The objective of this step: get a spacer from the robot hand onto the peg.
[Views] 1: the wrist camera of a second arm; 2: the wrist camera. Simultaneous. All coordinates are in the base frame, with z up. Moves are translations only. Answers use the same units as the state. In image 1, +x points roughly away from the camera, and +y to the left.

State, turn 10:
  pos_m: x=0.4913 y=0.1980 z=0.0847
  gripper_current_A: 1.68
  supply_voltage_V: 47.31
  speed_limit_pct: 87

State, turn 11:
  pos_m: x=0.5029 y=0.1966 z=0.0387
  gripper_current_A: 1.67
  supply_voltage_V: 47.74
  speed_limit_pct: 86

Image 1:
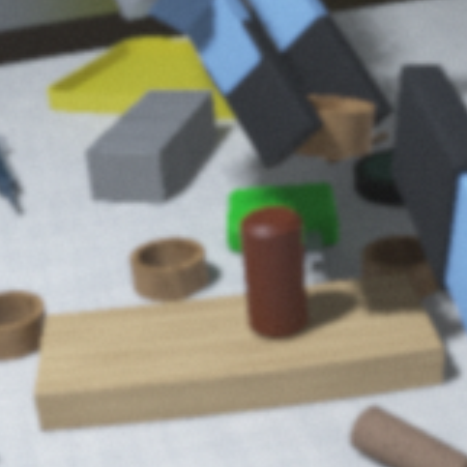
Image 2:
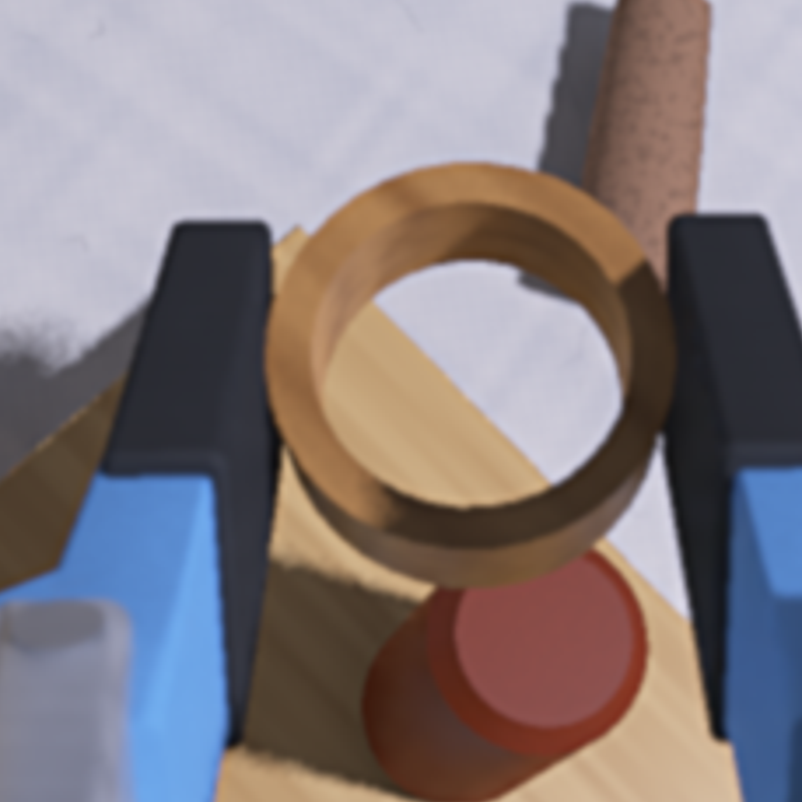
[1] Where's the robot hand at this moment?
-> x=0.5029 y=0.1966 z=0.0387
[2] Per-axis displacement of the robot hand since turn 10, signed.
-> x=0.0116 y=-0.0014 z=-0.0460
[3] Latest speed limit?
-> 86%
